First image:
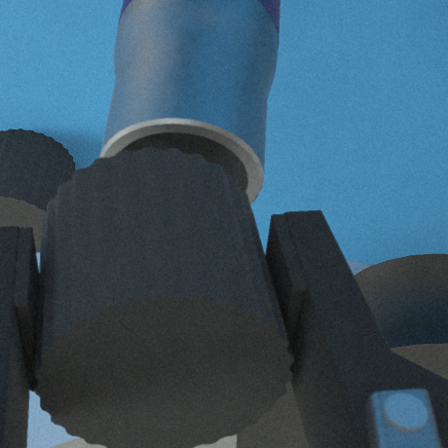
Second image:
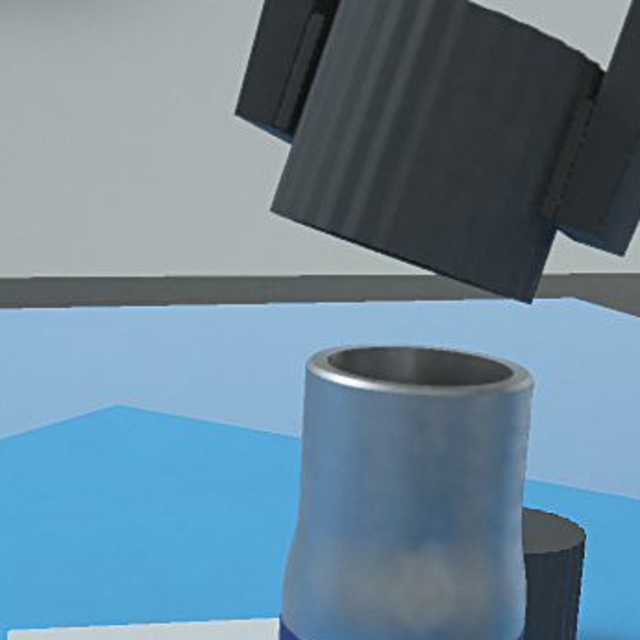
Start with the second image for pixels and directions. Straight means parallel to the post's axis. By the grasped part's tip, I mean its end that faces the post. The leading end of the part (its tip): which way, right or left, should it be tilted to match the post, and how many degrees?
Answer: Right, 15°
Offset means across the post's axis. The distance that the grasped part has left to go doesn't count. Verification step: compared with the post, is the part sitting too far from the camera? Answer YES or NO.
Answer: YES
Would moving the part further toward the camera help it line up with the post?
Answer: Yes
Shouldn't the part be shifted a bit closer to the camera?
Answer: Yes
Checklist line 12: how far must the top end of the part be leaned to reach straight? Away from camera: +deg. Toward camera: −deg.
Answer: -9°
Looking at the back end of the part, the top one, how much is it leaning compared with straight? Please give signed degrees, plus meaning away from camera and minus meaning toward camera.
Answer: +9°
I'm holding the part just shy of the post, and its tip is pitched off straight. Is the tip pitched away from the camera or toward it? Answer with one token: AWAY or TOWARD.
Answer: TOWARD
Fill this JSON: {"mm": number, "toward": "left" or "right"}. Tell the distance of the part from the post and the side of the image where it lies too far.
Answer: {"mm": 3.4, "toward": "left"}
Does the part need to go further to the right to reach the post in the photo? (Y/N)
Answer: Y
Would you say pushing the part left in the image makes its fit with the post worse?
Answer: Yes
